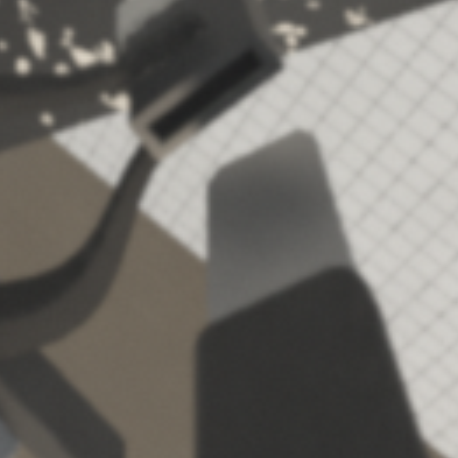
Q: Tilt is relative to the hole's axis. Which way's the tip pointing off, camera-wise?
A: Away from the camera.

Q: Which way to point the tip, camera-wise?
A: Toward the camera.

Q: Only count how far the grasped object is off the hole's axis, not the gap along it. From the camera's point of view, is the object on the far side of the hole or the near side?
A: The far side

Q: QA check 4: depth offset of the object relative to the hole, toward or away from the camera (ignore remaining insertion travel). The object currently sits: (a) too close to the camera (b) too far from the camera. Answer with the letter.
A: b

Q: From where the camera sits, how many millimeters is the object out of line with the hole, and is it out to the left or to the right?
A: 7 mm, to the right

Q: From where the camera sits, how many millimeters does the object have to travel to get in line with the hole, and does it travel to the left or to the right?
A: 7 mm, to the left

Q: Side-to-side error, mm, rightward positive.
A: 7 mm

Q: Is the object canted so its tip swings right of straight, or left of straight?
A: Right

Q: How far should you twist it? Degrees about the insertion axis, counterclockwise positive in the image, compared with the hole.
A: +11

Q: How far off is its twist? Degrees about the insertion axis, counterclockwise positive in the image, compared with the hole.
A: -11
